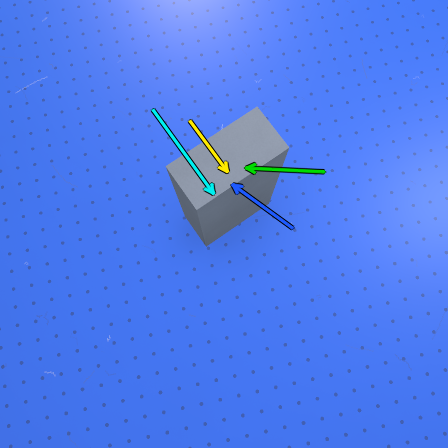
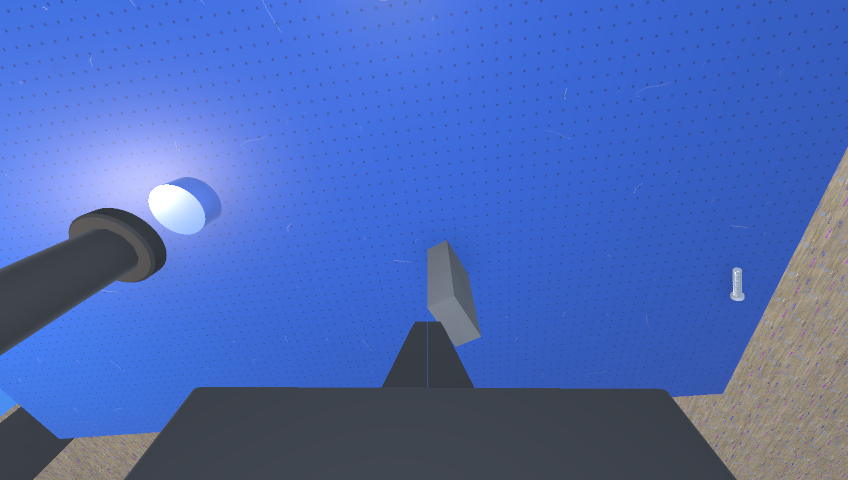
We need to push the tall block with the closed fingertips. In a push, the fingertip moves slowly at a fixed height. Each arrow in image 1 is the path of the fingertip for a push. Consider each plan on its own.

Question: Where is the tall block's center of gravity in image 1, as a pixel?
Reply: (227, 188)

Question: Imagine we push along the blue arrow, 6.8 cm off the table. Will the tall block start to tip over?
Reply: Yes.

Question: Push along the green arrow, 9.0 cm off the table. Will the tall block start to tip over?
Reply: Yes.
